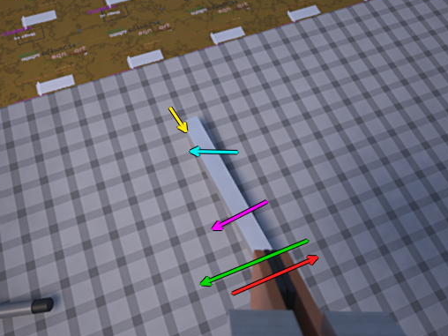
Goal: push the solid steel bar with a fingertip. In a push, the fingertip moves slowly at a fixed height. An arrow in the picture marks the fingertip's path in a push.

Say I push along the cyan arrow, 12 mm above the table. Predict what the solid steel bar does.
It slides, and turns counterclockwise by about 20° (seen from above).
